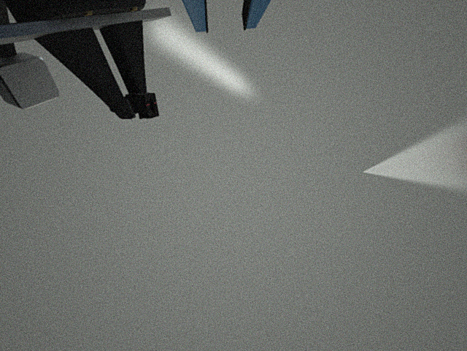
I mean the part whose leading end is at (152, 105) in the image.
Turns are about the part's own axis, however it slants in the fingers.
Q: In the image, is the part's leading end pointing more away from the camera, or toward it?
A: Toward

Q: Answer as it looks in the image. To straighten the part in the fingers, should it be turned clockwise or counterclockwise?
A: Counterclockwise

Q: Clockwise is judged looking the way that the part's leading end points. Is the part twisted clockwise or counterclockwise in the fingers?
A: Counterclockwise
